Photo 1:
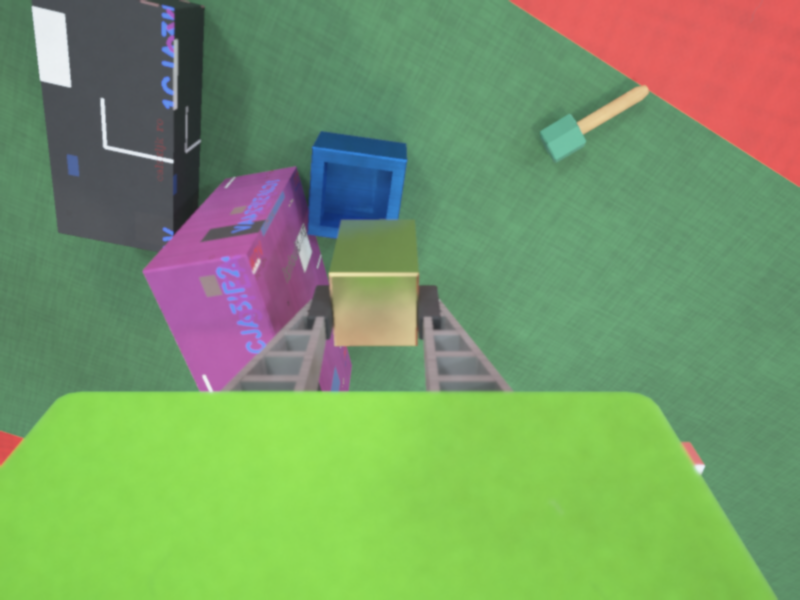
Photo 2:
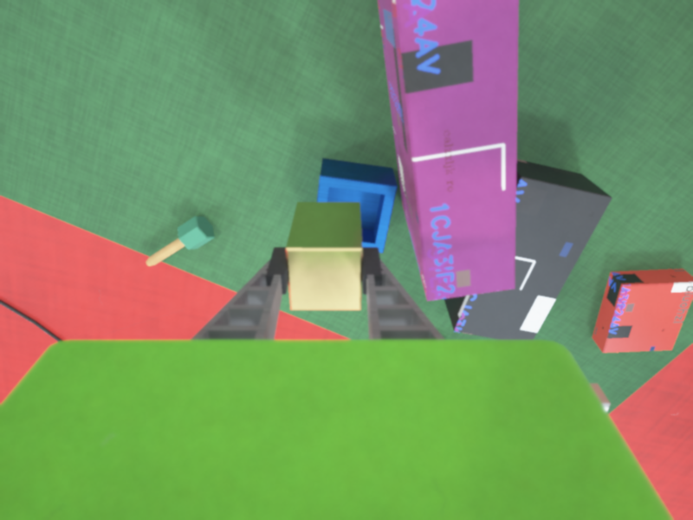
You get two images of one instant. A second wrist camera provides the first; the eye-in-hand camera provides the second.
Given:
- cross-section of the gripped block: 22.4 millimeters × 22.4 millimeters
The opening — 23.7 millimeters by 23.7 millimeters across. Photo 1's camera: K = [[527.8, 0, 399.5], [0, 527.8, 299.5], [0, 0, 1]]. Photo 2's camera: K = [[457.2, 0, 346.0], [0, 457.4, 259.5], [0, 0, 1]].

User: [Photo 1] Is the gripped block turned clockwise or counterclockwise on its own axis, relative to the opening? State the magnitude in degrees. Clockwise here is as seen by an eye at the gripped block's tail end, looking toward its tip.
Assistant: 8.2° counterclockwise

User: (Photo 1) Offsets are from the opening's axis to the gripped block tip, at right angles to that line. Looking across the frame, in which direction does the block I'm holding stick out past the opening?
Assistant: To the right.

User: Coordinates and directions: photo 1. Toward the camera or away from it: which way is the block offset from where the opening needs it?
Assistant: Away

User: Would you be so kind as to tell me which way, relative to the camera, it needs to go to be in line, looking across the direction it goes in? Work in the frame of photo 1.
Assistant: Toward the camera
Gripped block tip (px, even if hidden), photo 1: [378, 252]
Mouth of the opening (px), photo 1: [355, 199]
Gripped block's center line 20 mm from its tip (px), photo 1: [376, 282]
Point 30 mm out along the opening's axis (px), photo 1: [348, 233]
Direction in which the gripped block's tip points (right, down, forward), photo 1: [0.00, -0.51, 0.86]
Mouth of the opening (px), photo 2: [353, 216]
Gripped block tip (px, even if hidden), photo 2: [329, 229]
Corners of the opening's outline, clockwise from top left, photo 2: [329, 187], [385, 194], [375, 243], [322, 237]
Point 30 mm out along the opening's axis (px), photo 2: [353, 250]
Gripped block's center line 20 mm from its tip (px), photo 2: [327, 256]
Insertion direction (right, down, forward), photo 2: [0.00, -0.51, 0.86]
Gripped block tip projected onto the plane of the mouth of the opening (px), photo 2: [331, 200]
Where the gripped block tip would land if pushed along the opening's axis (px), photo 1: [381, 219]

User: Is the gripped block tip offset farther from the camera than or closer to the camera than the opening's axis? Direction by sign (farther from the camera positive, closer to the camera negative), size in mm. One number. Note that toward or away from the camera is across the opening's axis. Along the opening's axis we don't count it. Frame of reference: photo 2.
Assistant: -7.3

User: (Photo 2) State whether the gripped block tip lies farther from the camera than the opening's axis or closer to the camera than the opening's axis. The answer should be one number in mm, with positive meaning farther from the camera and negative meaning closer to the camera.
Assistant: -7.3
